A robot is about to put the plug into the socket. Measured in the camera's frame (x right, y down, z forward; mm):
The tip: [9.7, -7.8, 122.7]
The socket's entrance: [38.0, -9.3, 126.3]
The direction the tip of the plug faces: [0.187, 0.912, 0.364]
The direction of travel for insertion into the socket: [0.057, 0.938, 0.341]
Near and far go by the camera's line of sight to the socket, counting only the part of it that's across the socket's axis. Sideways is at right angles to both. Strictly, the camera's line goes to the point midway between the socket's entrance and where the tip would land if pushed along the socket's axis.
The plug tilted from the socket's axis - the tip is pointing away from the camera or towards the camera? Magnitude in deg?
3° away

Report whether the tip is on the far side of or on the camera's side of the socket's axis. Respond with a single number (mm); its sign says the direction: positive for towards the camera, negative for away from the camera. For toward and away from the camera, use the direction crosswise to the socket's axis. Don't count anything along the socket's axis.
8.9

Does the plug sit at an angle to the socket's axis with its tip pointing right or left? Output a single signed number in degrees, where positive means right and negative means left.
7

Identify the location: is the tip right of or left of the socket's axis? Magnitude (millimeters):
27.1 mm left
